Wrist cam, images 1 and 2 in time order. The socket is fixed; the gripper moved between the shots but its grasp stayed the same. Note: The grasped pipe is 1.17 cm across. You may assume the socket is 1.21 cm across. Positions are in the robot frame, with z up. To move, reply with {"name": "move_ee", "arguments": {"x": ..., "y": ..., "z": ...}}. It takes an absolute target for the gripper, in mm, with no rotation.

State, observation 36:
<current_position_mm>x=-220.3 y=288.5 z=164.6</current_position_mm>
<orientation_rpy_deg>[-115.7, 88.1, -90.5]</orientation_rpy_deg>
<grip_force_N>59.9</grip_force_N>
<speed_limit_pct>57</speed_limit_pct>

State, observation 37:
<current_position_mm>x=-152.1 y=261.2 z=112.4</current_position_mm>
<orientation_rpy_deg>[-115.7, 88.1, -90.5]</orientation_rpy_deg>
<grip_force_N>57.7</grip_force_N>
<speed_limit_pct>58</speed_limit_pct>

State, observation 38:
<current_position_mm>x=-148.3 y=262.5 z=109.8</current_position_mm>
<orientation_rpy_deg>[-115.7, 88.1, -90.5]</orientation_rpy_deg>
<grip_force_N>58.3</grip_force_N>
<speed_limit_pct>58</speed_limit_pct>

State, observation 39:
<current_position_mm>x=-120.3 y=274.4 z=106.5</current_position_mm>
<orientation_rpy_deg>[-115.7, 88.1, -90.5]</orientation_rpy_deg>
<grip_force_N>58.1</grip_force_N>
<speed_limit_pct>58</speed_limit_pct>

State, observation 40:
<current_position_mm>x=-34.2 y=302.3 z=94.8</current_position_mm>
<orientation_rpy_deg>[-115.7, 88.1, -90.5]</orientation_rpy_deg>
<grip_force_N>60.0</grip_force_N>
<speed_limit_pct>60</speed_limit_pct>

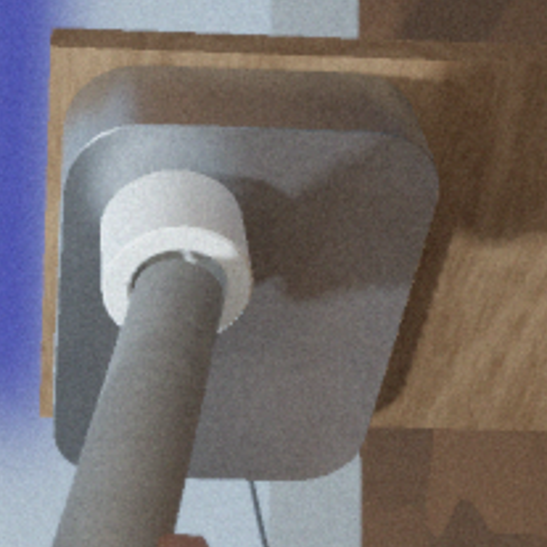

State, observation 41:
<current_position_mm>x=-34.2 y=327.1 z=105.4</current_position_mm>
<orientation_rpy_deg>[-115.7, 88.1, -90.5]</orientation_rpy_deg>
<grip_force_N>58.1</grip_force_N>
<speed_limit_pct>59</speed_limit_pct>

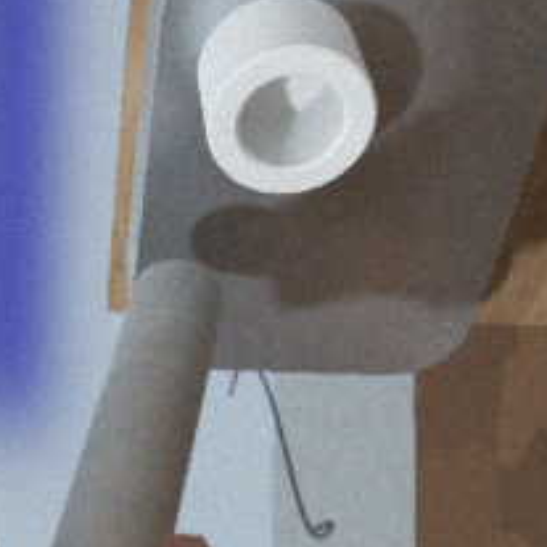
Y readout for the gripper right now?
327.1
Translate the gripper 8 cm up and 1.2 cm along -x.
{"name": "move_ee", "arguments": {"x": -46.2, "y": 327.1, "z": 185.4}}
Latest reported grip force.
58.1 N
